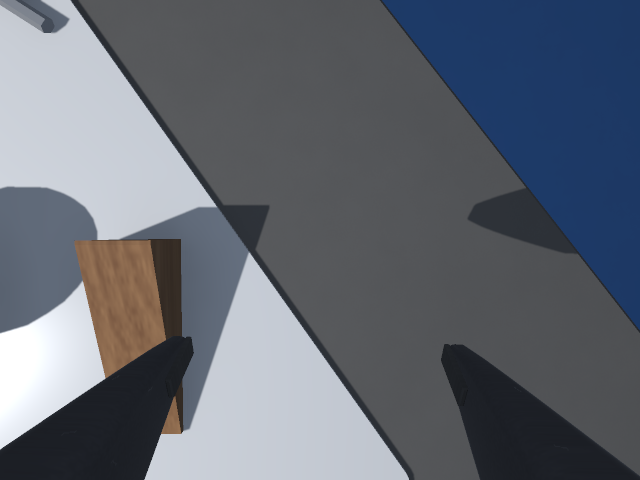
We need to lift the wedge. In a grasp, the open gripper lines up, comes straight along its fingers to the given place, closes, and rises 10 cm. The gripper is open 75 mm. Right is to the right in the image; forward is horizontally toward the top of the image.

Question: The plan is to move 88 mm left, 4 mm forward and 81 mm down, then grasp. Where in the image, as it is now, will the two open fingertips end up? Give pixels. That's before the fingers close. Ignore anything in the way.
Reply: [75, 290] and [220, 295]

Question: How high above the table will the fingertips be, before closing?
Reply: 11 mm

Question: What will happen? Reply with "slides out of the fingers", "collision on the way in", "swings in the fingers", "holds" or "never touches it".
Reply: holds

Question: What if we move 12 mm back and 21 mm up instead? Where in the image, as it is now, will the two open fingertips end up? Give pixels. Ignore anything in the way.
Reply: [164, 418] and [468, 427]

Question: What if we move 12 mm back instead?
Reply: [193, 384] and [442, 391]

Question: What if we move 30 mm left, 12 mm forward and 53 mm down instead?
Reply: [166, 282] and [336, 287]

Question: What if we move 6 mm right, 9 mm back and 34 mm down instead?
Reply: [238, 341] and [430, 346]

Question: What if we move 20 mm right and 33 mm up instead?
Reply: [232, 389] and [583, 400]

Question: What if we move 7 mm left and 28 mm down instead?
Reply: [200, 322] and [400, 328]
